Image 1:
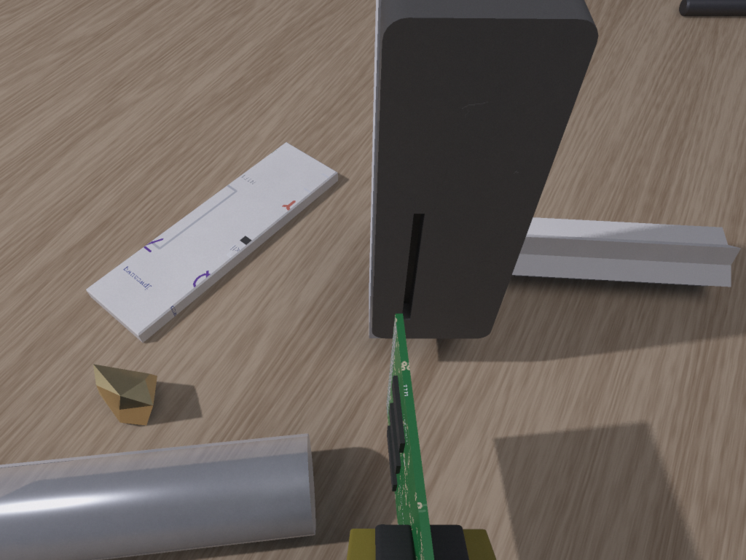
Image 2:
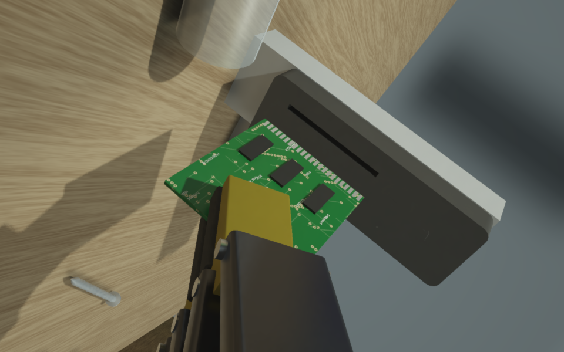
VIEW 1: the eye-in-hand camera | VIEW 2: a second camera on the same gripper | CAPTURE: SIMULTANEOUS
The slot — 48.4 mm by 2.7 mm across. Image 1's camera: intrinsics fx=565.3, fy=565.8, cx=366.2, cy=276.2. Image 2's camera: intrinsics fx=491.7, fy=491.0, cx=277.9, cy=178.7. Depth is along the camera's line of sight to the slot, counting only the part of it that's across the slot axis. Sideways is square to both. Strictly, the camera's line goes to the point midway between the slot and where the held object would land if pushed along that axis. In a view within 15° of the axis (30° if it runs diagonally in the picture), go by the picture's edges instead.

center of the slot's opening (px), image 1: [411, 273]
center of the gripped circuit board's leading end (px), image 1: [393, 365]
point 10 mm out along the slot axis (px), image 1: [413, 303]
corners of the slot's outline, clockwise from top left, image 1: [413, 213], [424, 213], [410, 319], [401, 319]
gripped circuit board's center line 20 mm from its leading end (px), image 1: [402, 447]
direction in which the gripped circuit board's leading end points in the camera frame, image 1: [-0.07, -0.81, 0.58]
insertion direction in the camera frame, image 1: [0.00, -0.81, 0.59]
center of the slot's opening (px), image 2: [331, 140]
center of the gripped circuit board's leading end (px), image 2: [312, 158]
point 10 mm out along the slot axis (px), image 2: [321, 148]
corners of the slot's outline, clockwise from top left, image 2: [289, 103], [378, 173], [375, 177], [286, 108]
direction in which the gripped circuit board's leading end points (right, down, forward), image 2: [0.52, -0.43, 0.74]
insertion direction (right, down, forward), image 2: [0.49, -0.39, 0.78]
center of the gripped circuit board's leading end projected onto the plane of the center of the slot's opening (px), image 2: [343, 133]
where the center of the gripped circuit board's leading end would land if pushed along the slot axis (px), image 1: [389, 267]
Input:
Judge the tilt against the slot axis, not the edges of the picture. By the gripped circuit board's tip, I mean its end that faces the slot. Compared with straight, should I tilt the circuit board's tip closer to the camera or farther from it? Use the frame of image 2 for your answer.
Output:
Farther from the camera.
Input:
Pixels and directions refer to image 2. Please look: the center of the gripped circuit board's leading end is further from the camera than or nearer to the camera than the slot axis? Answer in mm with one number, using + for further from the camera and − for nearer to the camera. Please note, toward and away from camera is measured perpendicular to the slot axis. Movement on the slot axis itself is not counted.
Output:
-7
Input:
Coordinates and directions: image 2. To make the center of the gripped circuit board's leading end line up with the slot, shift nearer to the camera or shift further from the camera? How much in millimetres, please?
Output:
further, 7 mm
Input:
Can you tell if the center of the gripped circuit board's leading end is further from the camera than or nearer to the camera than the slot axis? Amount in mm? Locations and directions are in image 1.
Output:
nearer, 3 mm
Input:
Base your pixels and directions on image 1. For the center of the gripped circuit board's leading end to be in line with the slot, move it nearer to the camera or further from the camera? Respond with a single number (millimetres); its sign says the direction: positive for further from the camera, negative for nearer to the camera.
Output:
3
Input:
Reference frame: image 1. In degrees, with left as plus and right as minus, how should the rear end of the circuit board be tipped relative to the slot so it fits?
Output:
+4°
